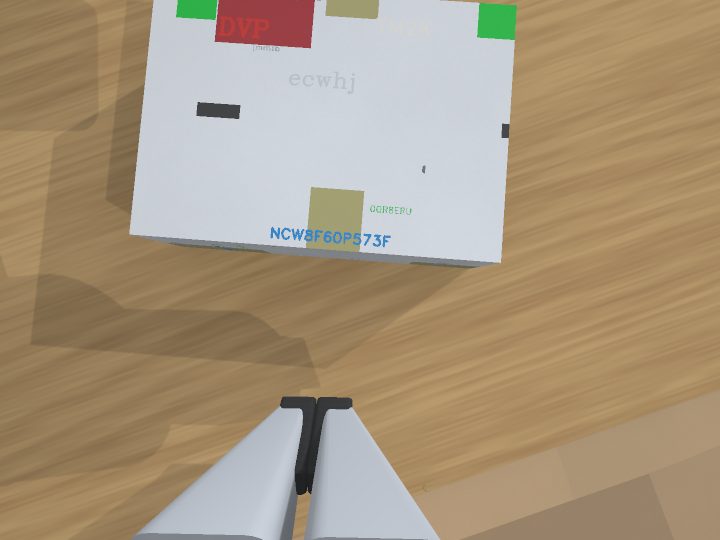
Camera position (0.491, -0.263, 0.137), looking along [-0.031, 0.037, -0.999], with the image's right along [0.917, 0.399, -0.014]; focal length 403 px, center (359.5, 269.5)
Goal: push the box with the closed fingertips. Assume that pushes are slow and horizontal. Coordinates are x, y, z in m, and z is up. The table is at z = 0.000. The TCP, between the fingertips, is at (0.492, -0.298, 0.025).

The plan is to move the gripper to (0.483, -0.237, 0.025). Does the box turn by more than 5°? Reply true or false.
true

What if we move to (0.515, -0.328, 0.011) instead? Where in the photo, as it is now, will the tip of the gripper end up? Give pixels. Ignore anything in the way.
(350, 515)

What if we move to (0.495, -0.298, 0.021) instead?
(327, 407)
